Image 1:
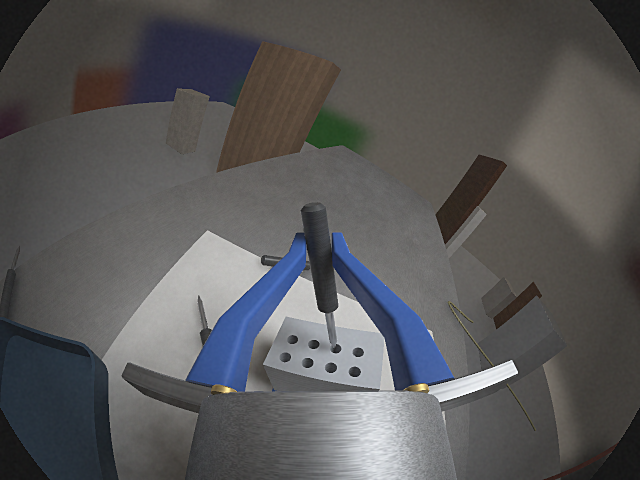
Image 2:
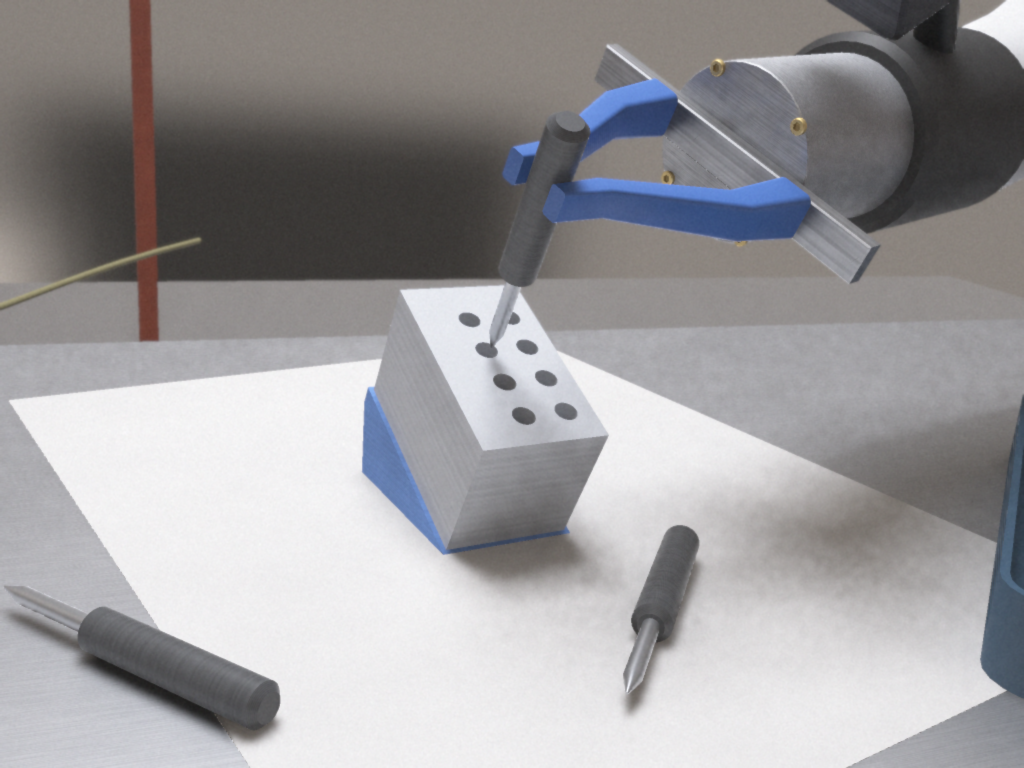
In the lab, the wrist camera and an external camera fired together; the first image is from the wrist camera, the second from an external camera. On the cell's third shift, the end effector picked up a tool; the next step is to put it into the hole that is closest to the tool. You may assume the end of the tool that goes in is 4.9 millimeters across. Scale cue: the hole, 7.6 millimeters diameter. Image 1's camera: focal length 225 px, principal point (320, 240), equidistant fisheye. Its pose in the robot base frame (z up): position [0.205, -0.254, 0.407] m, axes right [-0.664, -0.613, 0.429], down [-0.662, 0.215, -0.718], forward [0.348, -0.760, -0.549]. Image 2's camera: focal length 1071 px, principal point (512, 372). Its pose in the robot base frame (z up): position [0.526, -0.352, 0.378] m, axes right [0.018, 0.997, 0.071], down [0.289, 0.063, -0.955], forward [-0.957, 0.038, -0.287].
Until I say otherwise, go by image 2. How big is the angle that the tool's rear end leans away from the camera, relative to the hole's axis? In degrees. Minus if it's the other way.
-11.9

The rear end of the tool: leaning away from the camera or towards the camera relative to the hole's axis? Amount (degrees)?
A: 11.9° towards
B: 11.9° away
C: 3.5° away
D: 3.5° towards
A

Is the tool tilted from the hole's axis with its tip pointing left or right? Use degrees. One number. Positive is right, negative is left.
+0.1

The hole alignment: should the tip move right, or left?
Left

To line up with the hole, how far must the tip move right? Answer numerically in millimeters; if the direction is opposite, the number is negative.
-1.2

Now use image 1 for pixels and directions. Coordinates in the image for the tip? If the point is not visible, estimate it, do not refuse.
(334, 348)

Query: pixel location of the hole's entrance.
(335, 348)

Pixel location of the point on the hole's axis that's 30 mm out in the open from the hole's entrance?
(338, 320)

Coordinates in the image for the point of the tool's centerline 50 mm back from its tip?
(324, 285)

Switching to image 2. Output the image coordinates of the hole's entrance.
(486, 350)

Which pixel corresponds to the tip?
(491, 346)

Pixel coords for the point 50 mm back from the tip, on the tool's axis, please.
(529, 238)

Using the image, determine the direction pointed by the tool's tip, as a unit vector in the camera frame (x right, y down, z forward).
[-0.23, 0.59, 0.77]

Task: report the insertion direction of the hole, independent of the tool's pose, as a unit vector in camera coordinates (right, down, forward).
[-0.27, 0.73, 0.63]

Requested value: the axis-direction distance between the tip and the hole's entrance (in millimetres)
1.9 mm

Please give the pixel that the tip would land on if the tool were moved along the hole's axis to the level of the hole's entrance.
(490, 351)

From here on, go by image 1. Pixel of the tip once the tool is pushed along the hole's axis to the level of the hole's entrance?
(334, 349)

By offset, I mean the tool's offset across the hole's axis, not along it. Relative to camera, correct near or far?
Far

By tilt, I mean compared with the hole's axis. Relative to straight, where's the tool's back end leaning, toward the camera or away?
It's leaning away from the camera.
